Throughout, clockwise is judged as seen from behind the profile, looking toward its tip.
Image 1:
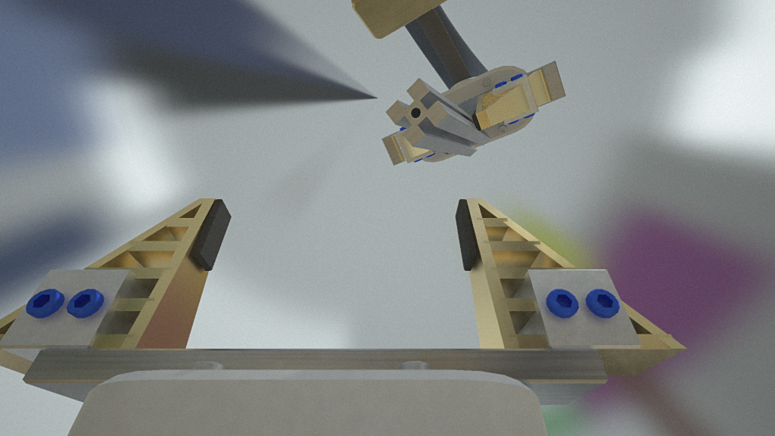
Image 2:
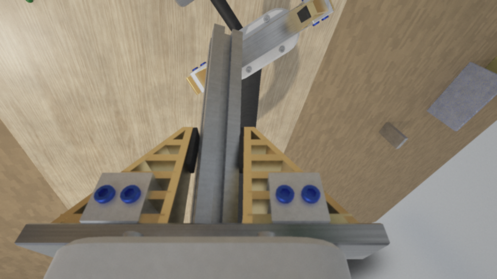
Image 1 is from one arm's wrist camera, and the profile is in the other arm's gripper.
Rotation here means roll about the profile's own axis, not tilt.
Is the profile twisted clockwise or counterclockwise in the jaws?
Clockwise

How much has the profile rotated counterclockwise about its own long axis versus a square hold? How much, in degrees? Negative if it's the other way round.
-20

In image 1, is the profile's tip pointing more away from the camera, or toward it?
Toward
